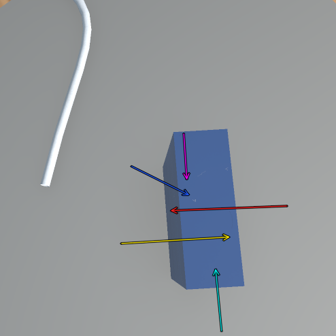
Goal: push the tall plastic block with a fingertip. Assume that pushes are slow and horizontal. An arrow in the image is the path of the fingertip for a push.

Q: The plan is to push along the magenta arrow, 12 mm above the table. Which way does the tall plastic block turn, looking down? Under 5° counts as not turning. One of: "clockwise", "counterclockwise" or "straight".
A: straight

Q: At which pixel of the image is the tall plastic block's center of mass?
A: (195, 214)

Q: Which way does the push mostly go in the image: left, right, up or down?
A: down

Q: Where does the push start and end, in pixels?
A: From (183, 133) to (186, 178)
